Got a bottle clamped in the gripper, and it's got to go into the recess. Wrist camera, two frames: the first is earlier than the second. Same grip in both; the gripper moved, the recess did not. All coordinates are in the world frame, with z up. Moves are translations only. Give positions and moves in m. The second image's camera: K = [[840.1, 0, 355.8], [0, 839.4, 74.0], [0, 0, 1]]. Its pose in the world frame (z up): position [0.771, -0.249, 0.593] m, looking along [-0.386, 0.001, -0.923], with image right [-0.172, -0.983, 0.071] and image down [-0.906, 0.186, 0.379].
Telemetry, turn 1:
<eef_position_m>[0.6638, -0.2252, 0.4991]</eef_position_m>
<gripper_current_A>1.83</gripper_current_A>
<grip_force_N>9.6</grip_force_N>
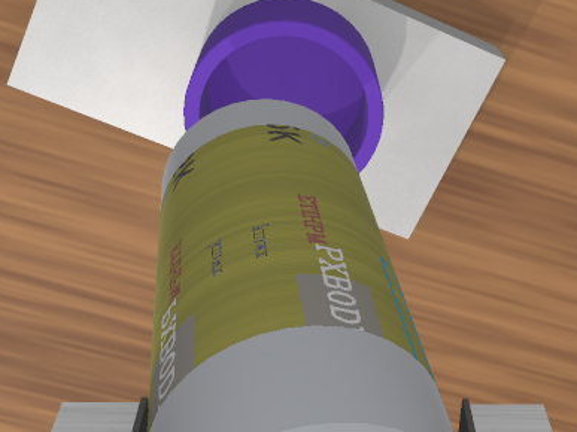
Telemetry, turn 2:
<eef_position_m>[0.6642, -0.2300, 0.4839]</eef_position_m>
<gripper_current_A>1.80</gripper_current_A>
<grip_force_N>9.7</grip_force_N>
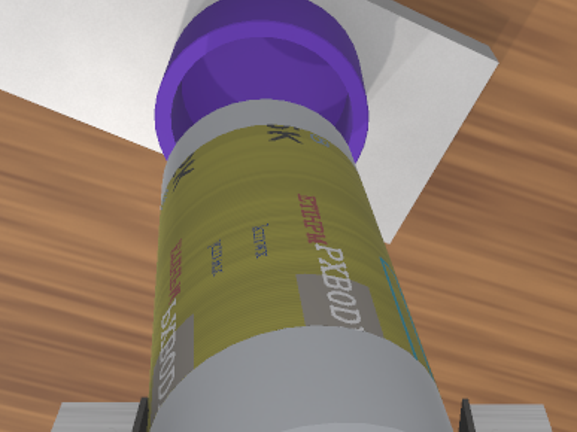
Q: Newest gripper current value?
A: 1.80 A
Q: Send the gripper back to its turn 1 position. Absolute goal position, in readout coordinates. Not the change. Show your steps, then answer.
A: Now at [0.6642, -0.2300, 0.4839]
Move by [-0.0004, 0.0048, 0.0152]
x: 0.6642 - 0.0004 = 0.6638
y: -0.2300 + 0.0048 = -0.2252
z: 0.4839 + 0.0152 = 0.4991
Final answer: [0.6638, -0.2252, 0.4991]
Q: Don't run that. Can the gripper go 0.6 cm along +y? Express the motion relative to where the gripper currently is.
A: [0.0000, 0.0060, 0.0000]
